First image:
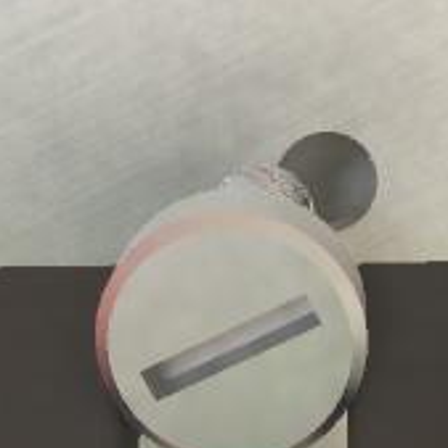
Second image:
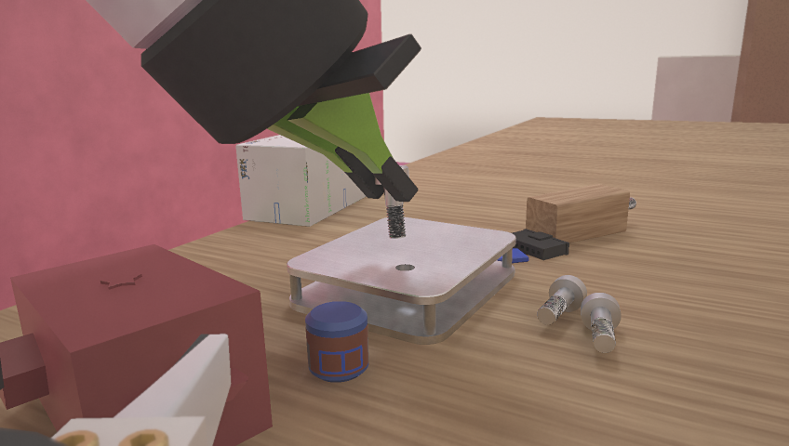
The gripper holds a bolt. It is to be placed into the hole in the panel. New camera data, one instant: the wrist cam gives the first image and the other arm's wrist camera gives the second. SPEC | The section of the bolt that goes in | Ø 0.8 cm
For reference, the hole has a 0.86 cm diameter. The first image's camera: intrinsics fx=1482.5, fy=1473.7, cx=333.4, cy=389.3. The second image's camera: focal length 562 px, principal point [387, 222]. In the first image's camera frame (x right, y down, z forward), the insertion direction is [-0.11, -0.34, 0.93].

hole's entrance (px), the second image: [405, 267]
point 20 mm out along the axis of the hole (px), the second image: [404, 223]
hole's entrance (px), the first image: [326, 182]
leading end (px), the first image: [262, 214]
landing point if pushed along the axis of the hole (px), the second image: [398, 263]
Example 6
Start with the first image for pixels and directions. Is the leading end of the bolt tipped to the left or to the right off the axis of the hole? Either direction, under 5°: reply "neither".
right
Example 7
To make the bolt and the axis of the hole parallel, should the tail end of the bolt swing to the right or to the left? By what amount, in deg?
right, 7°
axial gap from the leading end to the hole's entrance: 12.4 mm
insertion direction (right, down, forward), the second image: [0.02, 0.96, 0.28]
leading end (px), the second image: [397, 236]
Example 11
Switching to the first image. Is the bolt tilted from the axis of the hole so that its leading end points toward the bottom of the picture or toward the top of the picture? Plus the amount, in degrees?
0°
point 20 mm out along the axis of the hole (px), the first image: [357, 242]
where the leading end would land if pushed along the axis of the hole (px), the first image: [252, 179]
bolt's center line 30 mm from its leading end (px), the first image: [231, 343]
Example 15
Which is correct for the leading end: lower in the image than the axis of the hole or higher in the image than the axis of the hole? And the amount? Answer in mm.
higher, 0.4 mm
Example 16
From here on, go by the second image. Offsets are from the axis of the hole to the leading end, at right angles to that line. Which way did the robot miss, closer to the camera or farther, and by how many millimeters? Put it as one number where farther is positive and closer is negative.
+5.3 mm
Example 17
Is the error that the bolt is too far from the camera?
Yes
